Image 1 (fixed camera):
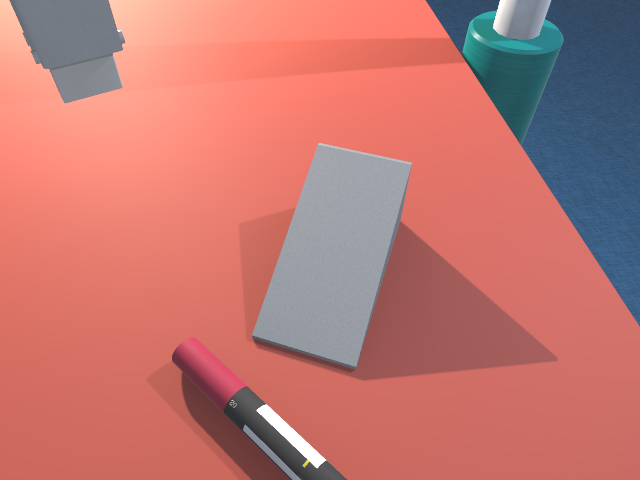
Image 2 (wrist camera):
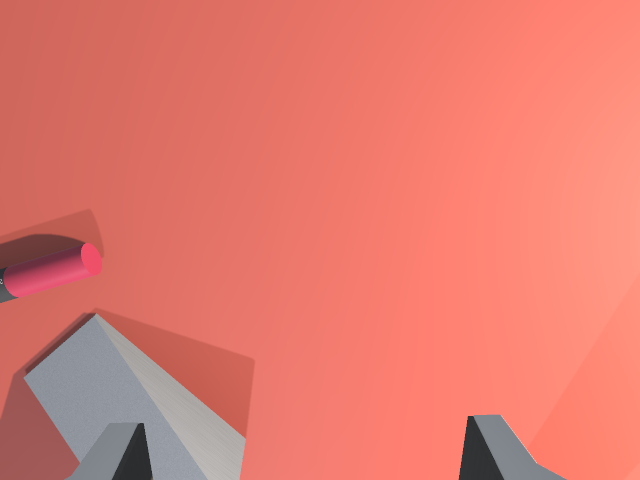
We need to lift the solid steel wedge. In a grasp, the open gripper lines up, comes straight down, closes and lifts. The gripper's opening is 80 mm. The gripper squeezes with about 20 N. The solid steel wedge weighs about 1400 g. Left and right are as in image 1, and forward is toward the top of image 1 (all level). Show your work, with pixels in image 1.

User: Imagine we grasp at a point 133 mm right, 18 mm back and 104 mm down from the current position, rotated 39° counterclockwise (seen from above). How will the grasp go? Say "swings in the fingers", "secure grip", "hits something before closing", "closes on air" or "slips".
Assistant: Open fingertips: (283, 214) and (410, 248)
Their height above the table: 21 mm
Way in: clear.
The fingers overlap it by 18 mm from their tips.
Width at the pads: 58 mm
Once gripped, the pads press on it head-on.
Weight: about 1400 g
Center of mass: (343, 235), 1 mm horizontally from the middle of where it's gripped
The pads can hold that.
Answer: secure grip
